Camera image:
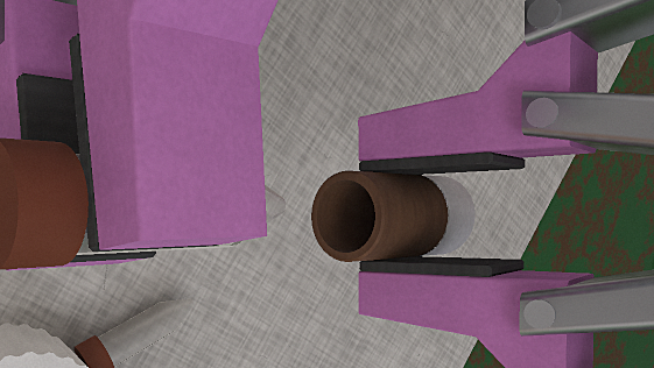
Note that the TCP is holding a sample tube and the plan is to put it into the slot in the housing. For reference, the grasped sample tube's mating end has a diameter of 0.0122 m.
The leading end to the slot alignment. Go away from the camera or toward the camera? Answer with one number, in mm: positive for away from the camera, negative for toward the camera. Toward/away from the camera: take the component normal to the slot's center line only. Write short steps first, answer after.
Leading end at [278, 205], slot at [344, 216]
Gap along the axis ≈ 23.5 mm
Pushed straight in, it lands at [370, 205]
Its miss has a component of 25.3 px toward the camera
Scale that way ≈ 4.53 px/mm
Offset = 25.3 / 4.53 = 5.6 mm
Final answer: +5.6

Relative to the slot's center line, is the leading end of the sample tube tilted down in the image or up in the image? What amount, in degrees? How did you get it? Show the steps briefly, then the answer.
Leading end at [278, 205]
30 mm back along its center line: [113, 204]
If it were straight, that would be at [113, 204]
The difference has a component of 0.0 px down in the image
At about 7.97 px/mm, that's 0.0 / 7.97 = 0.0 mm
Its tail end leans asin(0.0 / 30) = 0° that way
Final answer: 0 degrees

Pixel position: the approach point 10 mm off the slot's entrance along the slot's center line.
[308, 216]

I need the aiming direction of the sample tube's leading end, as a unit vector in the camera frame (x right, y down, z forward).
[0.76, -0.04, 0.65]

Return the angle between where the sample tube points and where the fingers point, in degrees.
90 degrees

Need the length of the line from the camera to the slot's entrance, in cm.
12.6 cm

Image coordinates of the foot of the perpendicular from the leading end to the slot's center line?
[253, 217]
